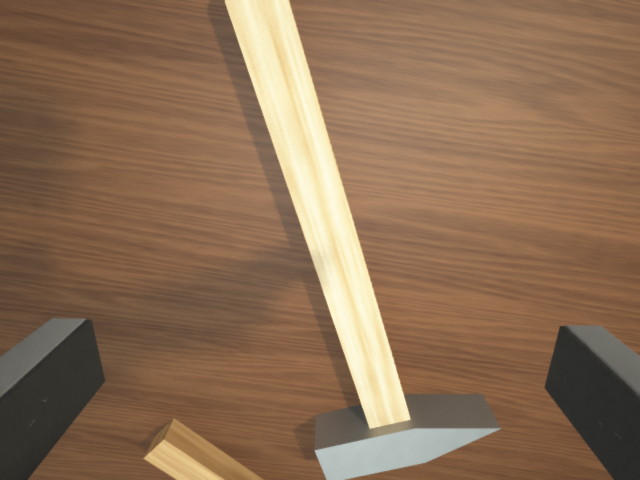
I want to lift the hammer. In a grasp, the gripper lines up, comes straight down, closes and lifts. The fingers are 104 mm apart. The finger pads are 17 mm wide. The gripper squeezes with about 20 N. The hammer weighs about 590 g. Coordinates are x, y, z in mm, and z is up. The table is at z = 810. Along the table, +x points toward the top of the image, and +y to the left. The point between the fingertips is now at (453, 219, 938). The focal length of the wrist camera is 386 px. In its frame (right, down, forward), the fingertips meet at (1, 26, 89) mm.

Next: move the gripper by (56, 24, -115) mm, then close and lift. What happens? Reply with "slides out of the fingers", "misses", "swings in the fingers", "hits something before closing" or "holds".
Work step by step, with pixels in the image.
Open fingertips: (160, 97) and (386, 98)
Their height above the table: 13 mm
Way in: clear.
The fingers overlap it by 8 mm from their tips.
Width at the pads: 32 mm
Once gripped, the pads press on it about 20° from head-on.
Weight: about 590 g
Center of mass: (381, 412), 190 mm horizontally from the middle of where it's gripped
That's more twist than the pads can resist.
Answer: swings in the fingers
